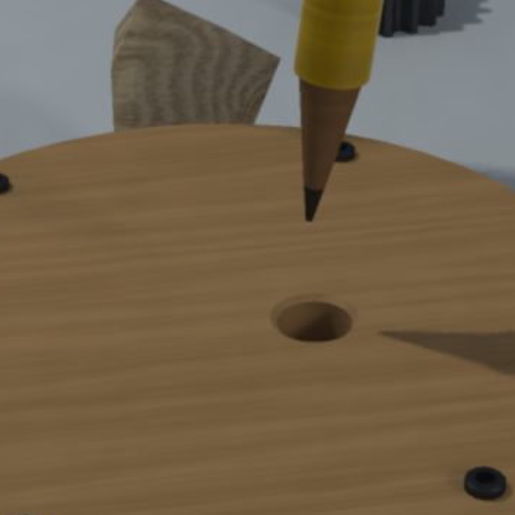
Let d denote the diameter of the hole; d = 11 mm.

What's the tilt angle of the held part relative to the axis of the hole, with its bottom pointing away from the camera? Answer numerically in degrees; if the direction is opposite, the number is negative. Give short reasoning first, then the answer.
If it were straight, the held part would be seen about 59° from end-on
It's seen about 61° from end-on
Its top leans 61 - 59 = 2° further from the camera, so its bottom points nearer to the camera
Answer: -2

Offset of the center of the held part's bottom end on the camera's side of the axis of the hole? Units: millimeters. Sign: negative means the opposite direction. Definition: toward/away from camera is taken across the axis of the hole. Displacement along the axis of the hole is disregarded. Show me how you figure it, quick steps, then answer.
Bottom at (309, 220), hole at (314, 317)
Gap along the axis ≈ 16.4 mm
Pushed straight in, it lands at (307, 318)
Its miss has a component of 1.3 px nearer to the camera
Scale that way ≈ 3.86 px/mm
Offset = 1.3 / 3.86 = 0.3 mm
Answer: 0.3

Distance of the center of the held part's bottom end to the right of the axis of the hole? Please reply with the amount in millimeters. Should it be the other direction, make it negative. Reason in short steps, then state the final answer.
Bottom at (309, 220), hole at (314, 317)
Gap along the axis ≈ 16.4 mm
Pushed straight in, it lands at (307, 318)
Its miss has a component of 6.8 px to the left
Scale that way ≈ 6.98 px/mm
Offset = 6.8 / 6.98 = 1.0 mm
Answer: -1.0

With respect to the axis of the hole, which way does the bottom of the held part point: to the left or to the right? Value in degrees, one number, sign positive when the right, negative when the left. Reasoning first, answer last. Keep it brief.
Bottom at (309, 220)
30 mm back along its center line: (340, 17)
If it were straight, that would be at (311, 18)
The difference has a component of 28.4 px to the right
At about 7.81 px/mm, that's 28.4 / 7.81 = 3.6 mm
Its top leans asin(3.6 / 30) = 7° that way, so its bottom points to the left
Answer: -7

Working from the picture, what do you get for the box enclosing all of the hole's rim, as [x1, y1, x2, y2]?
[276, 296, 352, 338]

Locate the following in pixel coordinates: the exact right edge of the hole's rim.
(352, 317)

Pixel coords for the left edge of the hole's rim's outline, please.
(276, 316)

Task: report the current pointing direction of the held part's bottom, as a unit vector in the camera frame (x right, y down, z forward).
[-0.08, 0.82, 0.56]

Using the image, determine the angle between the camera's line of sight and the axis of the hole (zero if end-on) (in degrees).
56
